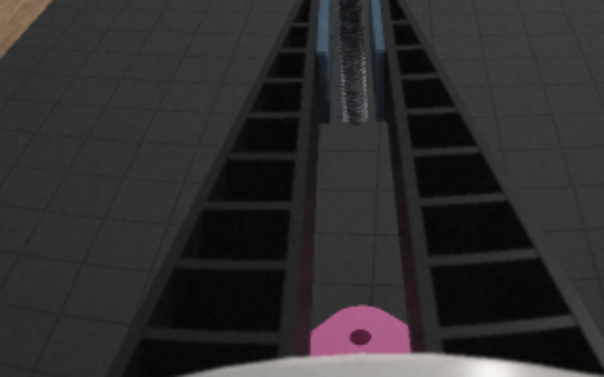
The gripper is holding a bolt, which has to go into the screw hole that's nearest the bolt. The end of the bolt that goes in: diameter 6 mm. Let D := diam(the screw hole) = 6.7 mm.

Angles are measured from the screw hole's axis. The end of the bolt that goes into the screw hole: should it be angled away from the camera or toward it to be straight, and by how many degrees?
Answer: Away from the camera, 8°

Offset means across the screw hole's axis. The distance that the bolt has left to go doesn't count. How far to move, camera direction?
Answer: 1.6 mm away from the camera.

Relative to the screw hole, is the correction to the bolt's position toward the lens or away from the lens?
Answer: Away from the lens
